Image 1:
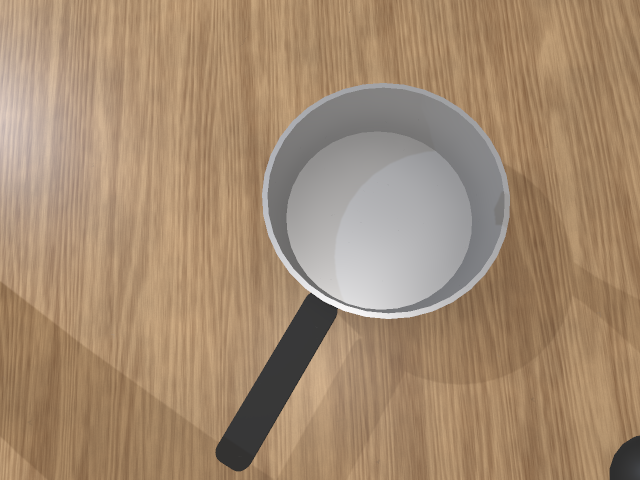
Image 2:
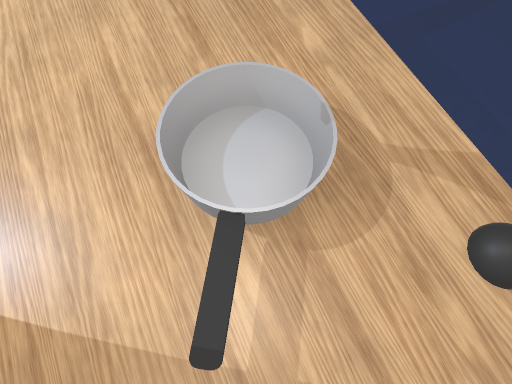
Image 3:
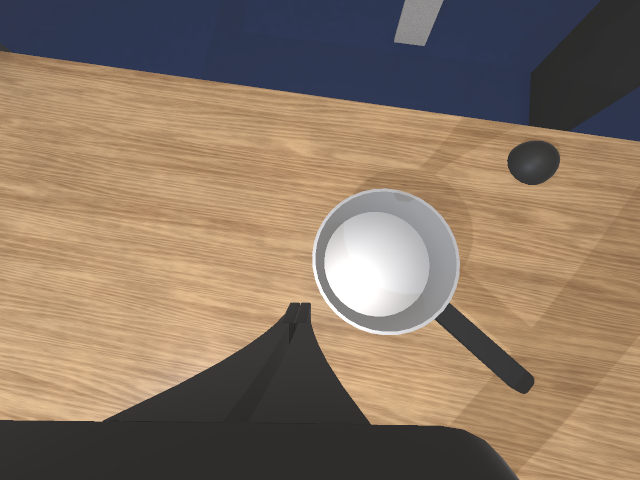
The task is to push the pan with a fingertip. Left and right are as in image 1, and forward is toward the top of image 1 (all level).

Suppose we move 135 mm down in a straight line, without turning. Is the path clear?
Yes
